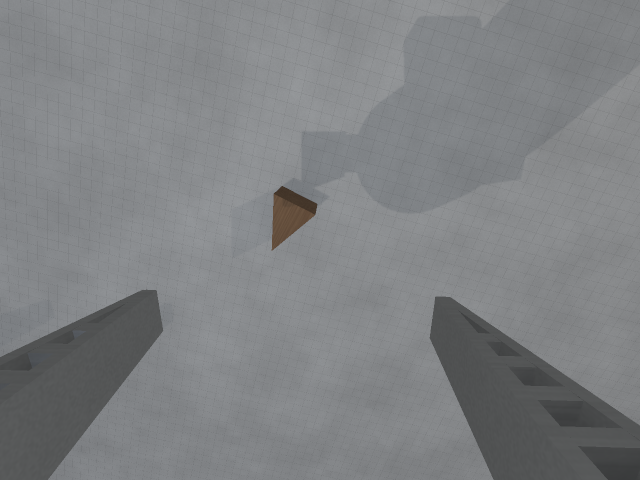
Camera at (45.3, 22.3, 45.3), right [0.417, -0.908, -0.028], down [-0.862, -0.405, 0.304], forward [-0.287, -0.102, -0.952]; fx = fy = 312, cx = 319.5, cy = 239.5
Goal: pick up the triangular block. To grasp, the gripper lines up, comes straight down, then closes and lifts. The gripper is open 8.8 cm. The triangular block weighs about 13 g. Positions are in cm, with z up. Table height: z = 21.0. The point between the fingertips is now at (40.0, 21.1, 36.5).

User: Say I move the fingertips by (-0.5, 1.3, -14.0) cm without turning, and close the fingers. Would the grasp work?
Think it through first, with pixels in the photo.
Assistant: Open fingertips: (237, 213) and (354, 215)
Their height above the table: 1.5 cm
Way in: clear.
The fingers overlap it by 2.3 cm from their tips.
Width at the pads: 2.8 cm
Once gripped, the pads press on it head-on.
Weight: about 13 g
Center of mass: (290, 214), 0.4 cm horizontally from the middle of where it's gripped
The pads can hold that.
Answer: Yes

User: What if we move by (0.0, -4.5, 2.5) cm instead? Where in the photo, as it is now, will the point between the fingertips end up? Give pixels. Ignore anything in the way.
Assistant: (441, 430)
